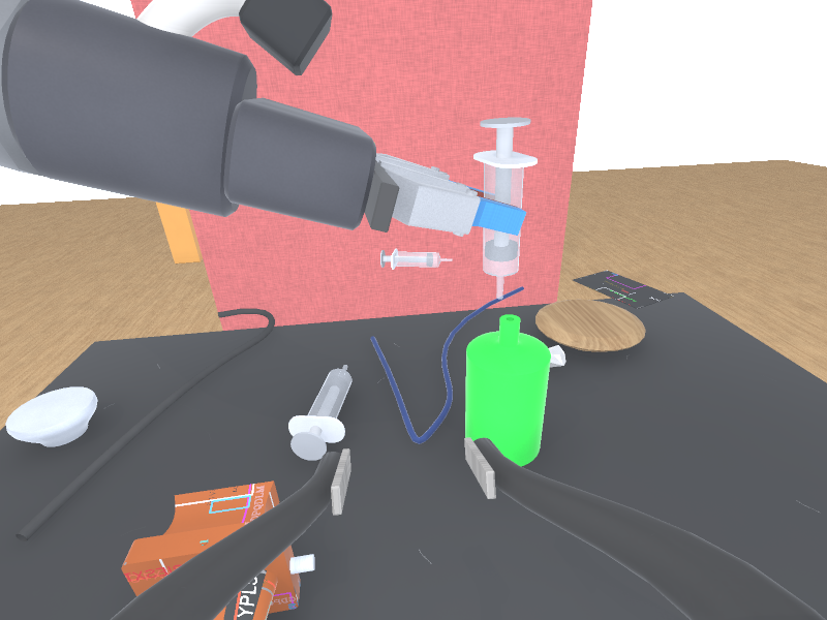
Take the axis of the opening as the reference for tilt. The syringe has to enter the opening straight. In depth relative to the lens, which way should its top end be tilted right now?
Away from the lens
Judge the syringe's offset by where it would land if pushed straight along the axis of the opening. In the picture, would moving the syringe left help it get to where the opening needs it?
No
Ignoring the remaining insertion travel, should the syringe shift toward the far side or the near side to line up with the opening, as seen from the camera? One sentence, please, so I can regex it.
It should shift toward the near side.
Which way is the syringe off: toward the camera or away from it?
Away from the camera, 3 mm.
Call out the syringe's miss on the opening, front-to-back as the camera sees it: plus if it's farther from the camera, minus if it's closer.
+3 mm
